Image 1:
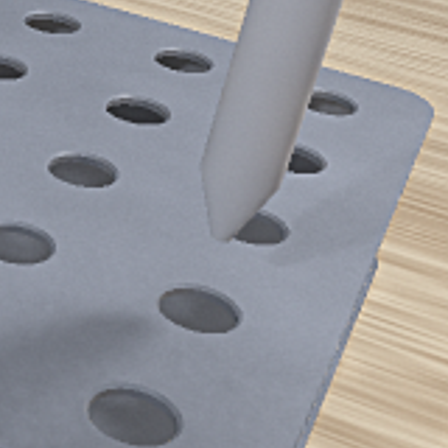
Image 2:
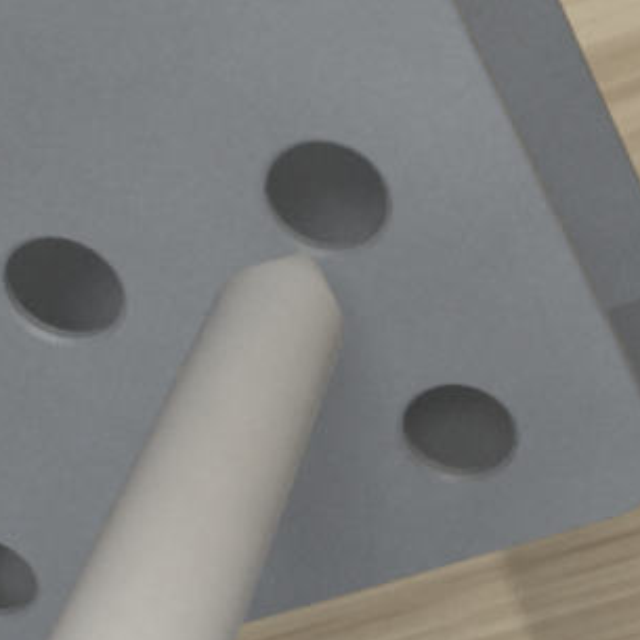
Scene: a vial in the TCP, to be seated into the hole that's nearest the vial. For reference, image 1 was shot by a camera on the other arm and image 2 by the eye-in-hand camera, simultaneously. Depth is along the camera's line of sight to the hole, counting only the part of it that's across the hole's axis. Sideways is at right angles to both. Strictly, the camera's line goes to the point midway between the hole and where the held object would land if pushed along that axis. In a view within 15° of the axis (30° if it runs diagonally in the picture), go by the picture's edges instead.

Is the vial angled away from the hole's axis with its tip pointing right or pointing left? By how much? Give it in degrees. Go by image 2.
Right, 1°

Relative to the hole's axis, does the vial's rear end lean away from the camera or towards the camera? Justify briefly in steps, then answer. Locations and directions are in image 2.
If it were straight, the vial would be seen about 33° from end-on
It's seen about 31° from end-on
Its rear end leans 33 - 31 = 2° towards the camera, so its tip points away from the camera
Answer: Towards
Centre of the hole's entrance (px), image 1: (198, 307)
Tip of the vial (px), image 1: (220, 237)
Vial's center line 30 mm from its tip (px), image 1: (275, 65)
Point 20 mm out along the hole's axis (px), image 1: (227, 205)
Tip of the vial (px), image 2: (302, 266)
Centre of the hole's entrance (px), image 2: (325, 200)
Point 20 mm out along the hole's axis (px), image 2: (287, 297)
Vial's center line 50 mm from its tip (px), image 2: (174, 568)
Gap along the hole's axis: 14.1 mm
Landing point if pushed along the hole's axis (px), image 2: (327, 199)
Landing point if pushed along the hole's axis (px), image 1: (200, 308)

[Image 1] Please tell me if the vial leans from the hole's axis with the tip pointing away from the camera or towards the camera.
Towards

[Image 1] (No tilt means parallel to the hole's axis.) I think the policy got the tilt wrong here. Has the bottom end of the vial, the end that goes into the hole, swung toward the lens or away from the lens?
toward
